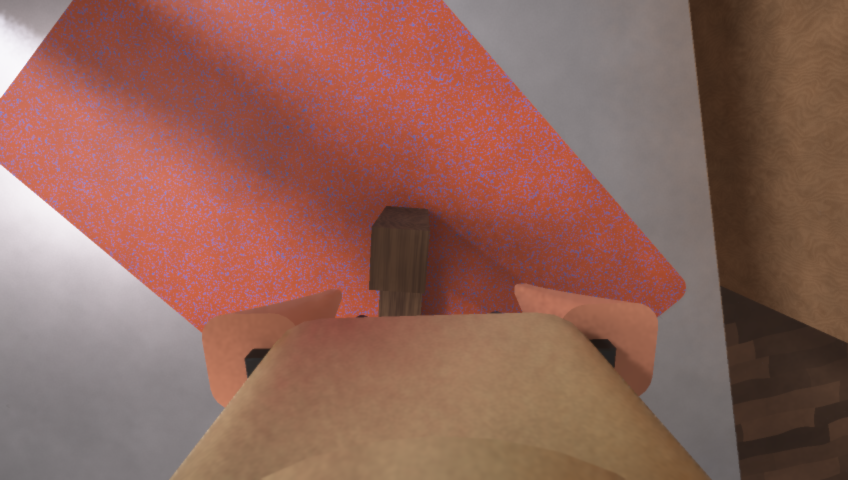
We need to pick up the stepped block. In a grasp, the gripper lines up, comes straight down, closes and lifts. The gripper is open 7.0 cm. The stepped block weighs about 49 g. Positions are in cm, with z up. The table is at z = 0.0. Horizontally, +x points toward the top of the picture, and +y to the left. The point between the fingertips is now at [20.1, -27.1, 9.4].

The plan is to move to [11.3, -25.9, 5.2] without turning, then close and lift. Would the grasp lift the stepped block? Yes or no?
No

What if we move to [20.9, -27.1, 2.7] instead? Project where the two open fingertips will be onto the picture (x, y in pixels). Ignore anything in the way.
[365, 239] and [488, 235]

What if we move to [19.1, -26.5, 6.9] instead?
[342, 296] and [489, 292]
